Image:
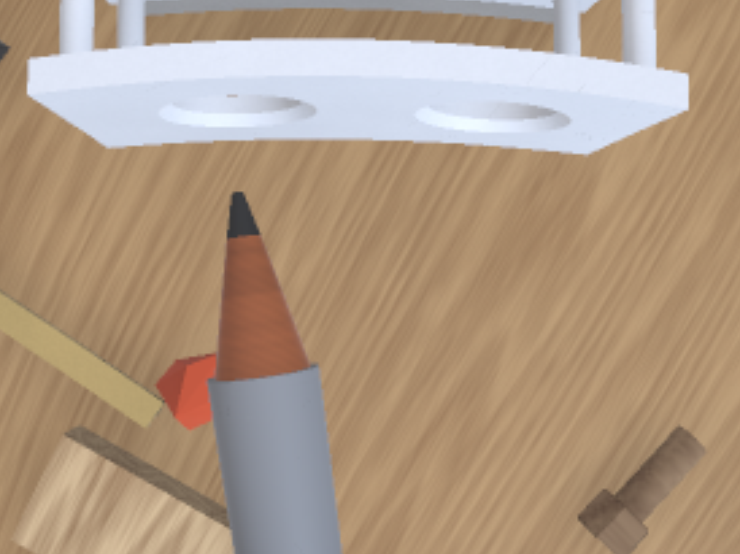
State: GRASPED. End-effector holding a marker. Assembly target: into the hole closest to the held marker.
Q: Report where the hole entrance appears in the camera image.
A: (237, 112)

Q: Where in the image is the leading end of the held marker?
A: (237, 192)

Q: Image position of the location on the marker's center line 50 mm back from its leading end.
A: (278, 487)

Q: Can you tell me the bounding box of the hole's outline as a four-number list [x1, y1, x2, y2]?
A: [170, 97, 304, 124]

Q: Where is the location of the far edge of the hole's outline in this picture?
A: (237, 124)

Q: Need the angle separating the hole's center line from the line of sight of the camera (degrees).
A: 78 degrees

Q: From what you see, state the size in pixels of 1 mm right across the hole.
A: 6.3

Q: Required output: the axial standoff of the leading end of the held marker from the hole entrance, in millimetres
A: 14 mm

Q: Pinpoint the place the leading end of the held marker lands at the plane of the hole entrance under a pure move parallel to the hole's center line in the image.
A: (237, 111)

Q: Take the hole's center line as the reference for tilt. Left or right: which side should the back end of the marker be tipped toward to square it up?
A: Left

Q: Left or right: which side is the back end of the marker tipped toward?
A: Right

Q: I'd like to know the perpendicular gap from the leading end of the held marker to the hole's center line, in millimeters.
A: 1 mm

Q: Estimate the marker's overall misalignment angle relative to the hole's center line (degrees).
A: 7 degrees
